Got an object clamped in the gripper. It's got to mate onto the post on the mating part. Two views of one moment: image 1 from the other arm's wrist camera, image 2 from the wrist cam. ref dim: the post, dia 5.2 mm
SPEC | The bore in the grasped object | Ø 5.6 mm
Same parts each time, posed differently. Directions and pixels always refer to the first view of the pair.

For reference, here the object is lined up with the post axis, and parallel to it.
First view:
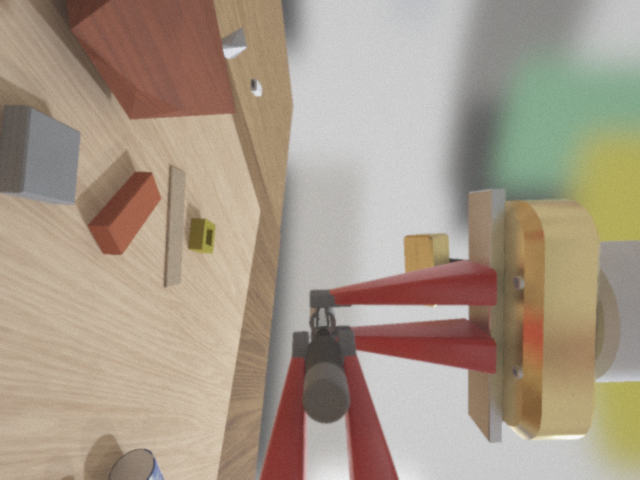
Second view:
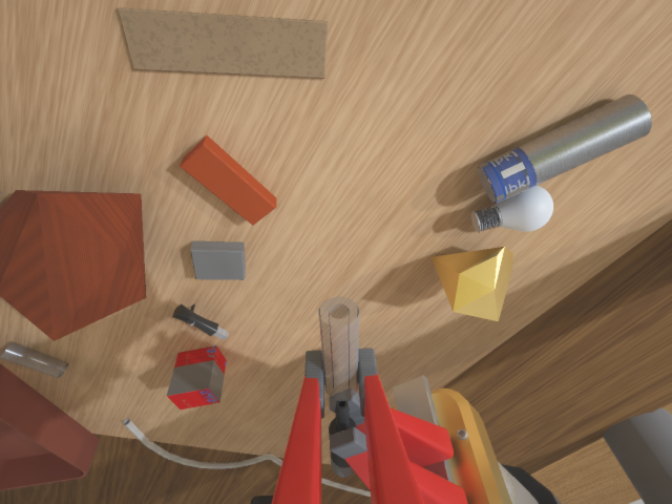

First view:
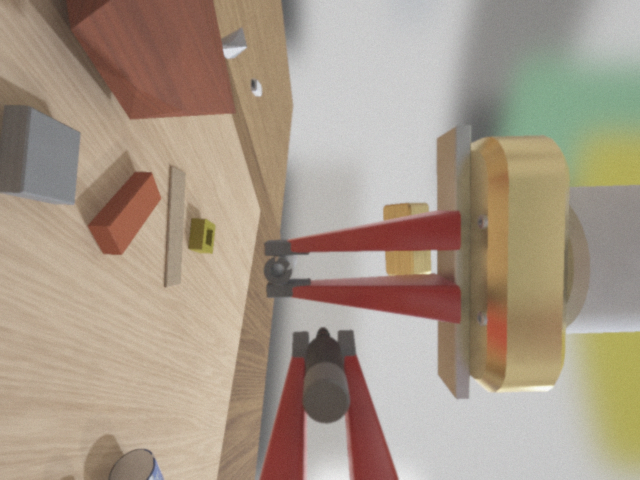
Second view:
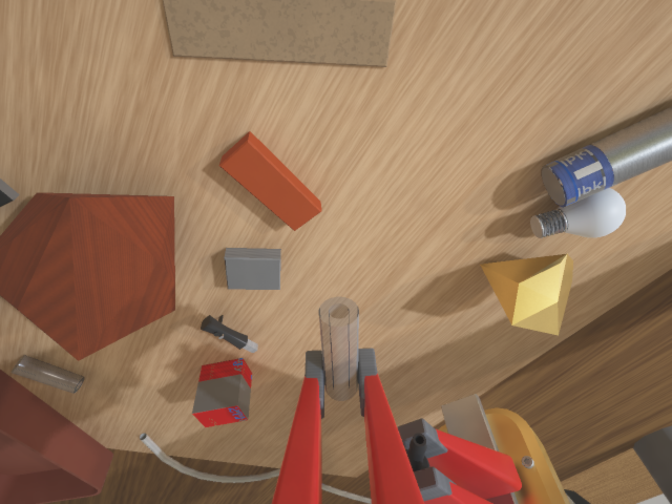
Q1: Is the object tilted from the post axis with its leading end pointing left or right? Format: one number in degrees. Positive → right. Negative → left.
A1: 0
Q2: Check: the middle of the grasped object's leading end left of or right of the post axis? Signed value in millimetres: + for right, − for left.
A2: -21.4
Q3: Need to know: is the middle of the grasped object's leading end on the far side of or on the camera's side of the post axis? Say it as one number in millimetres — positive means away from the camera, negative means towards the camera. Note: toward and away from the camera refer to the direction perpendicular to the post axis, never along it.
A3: -18.8
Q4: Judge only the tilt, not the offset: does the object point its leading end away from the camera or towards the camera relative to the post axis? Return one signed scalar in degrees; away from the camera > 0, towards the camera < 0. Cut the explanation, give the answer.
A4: 0
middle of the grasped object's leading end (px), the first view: (277, 271)

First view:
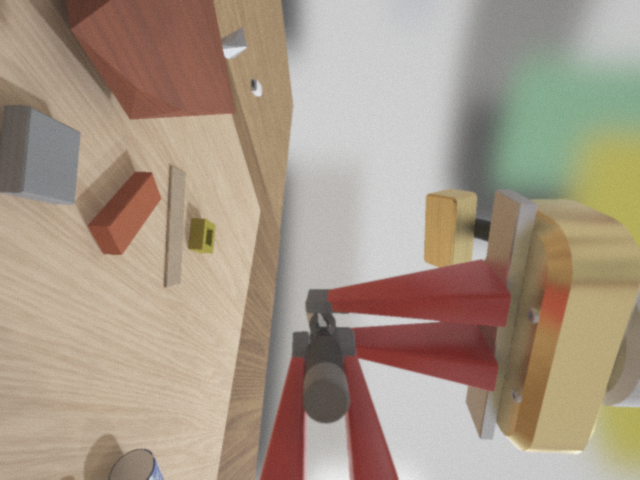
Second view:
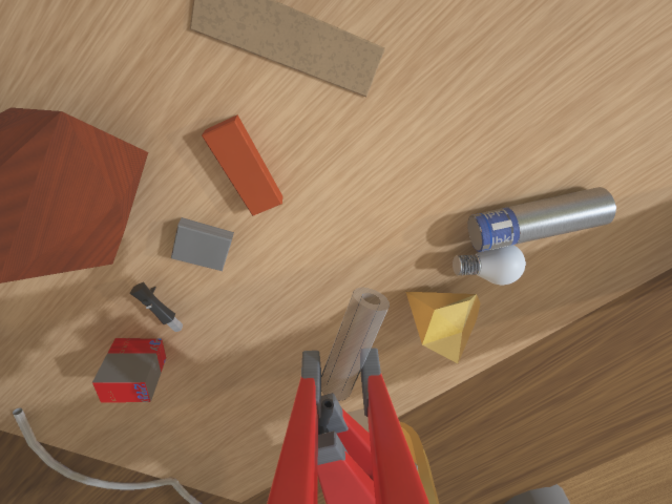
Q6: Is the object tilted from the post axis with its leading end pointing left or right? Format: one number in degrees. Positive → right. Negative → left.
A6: 5
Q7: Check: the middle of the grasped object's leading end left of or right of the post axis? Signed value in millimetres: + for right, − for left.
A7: 0.0
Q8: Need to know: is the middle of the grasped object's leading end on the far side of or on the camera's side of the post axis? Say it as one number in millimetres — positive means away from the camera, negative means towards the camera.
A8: 0.0
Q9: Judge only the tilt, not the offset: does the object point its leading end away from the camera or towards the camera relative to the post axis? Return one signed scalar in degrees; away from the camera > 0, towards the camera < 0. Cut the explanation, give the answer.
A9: -2
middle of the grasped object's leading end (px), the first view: (322, 324)

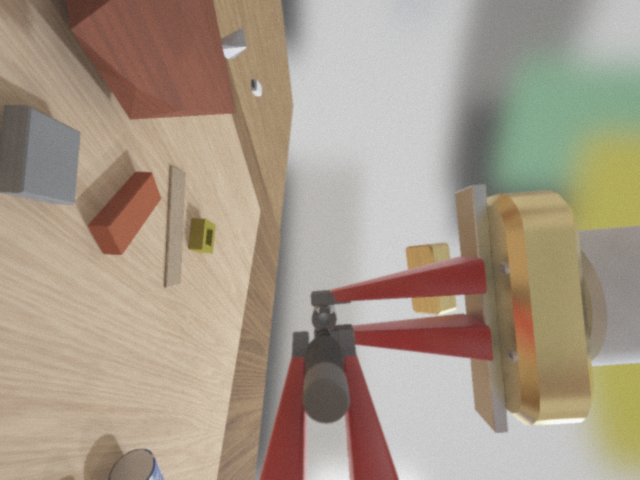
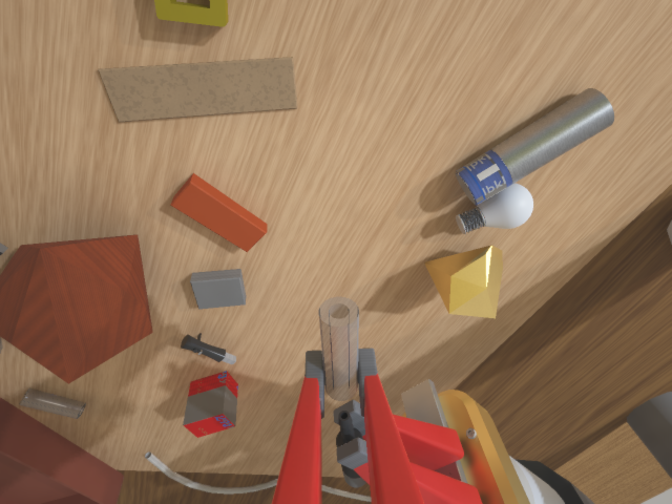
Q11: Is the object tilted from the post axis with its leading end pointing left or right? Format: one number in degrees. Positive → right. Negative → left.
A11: -2
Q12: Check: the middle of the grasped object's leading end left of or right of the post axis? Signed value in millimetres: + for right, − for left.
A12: 0.7
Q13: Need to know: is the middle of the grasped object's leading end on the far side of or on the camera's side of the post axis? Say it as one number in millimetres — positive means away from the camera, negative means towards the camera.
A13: 1.2
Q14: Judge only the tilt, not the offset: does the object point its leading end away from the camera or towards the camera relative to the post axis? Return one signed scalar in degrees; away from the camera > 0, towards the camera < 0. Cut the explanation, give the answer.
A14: -6
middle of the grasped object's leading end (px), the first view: (324, 319)
